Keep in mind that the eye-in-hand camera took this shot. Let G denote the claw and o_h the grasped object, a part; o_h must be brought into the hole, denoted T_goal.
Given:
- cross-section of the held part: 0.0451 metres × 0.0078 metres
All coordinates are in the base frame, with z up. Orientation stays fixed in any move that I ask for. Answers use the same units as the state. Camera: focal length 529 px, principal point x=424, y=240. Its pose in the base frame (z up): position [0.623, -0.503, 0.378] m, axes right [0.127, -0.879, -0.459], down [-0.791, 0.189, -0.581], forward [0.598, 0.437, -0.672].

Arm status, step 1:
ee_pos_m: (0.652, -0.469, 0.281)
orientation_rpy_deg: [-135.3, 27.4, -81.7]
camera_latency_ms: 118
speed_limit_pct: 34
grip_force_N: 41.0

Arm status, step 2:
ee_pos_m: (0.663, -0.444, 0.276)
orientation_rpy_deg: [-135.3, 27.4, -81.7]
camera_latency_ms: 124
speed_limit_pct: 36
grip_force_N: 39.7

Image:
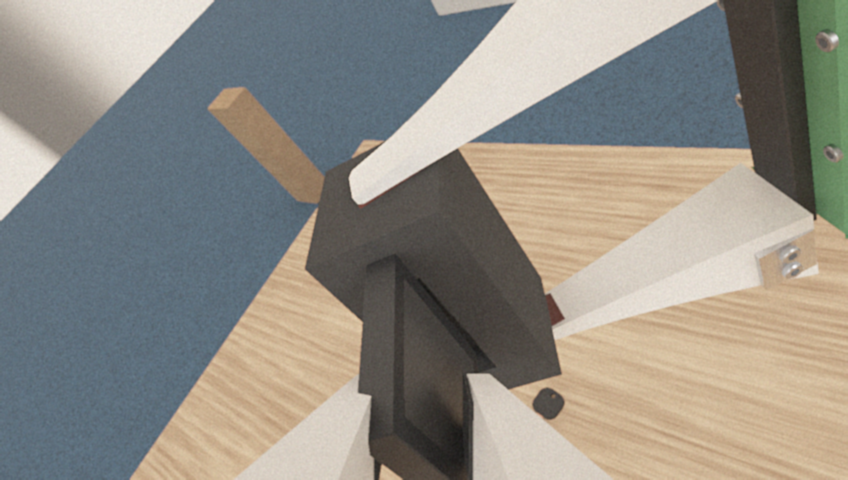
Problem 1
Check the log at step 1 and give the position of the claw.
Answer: (0.652, -0.469, 0.281)

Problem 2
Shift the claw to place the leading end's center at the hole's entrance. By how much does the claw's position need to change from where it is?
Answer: (0.000, -0.001, -0.012)
